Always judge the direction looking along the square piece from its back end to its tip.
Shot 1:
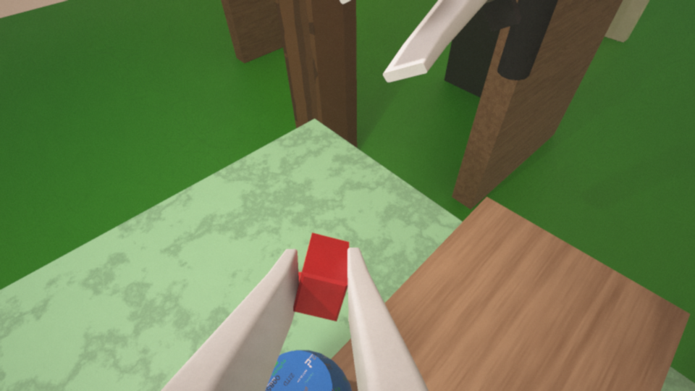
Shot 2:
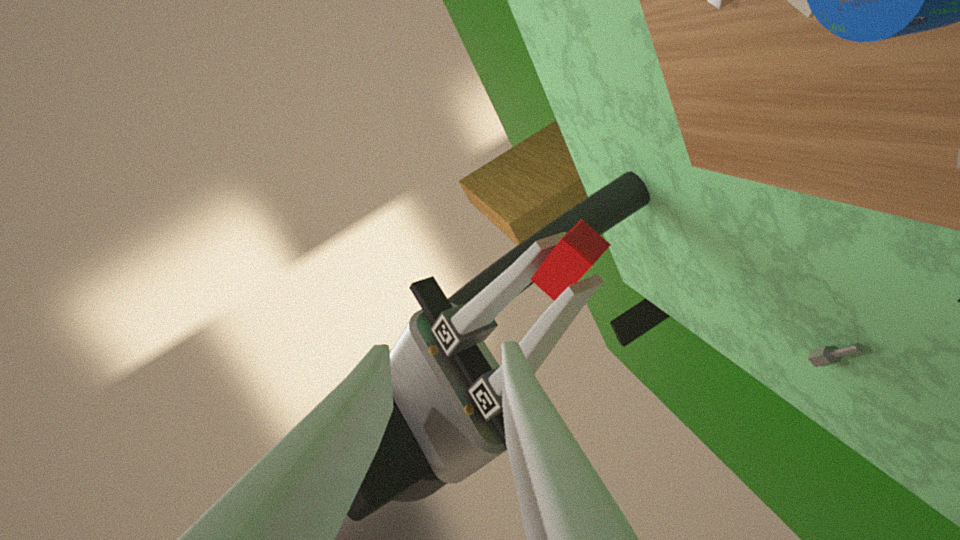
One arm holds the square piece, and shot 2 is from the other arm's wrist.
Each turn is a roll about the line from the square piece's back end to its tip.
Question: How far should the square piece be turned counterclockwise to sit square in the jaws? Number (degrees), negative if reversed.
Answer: 17

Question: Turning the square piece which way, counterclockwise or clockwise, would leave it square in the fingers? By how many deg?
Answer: Counterclockwise, 17 deg
